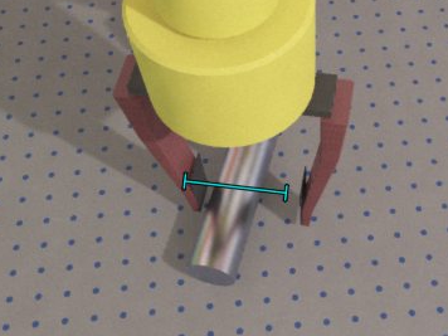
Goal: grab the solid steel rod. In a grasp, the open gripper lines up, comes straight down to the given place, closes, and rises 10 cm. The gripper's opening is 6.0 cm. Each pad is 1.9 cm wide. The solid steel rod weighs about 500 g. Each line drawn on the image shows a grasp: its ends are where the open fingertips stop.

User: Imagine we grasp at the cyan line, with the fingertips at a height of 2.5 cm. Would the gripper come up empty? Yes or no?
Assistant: Yes
